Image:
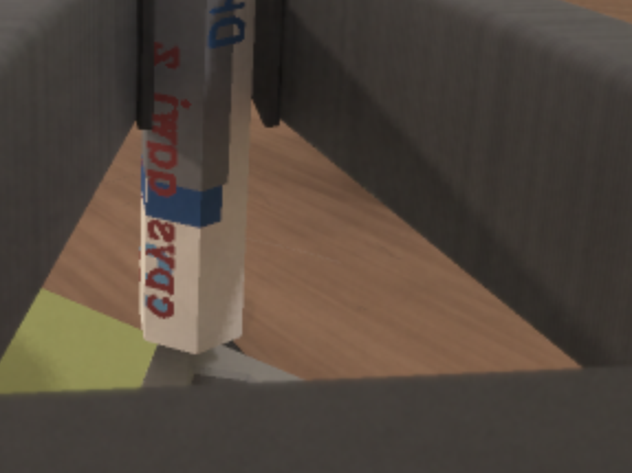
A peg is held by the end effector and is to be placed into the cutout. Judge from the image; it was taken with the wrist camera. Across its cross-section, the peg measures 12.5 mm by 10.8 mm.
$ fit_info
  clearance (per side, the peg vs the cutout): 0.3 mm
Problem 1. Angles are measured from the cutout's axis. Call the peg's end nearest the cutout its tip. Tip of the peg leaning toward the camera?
No
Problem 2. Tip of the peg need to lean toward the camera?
Yes
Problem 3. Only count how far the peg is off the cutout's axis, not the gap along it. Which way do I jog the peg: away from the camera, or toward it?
toward
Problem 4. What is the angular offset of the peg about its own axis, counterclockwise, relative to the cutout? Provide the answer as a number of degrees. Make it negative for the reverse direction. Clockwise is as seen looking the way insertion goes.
16
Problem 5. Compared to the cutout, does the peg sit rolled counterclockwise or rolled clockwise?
counterclockwise
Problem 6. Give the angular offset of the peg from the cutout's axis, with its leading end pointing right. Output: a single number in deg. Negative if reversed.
17
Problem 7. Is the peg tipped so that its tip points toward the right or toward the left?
Its tip points toward the right.
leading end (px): (189, 322)
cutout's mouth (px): (242, 403)
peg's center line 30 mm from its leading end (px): (196, 73)
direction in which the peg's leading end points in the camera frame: [-0.02, 0.95, 0.30]
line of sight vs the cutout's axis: 64 degrees
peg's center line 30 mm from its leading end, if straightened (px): (286, 80)
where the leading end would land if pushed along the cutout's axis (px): (180, 346)
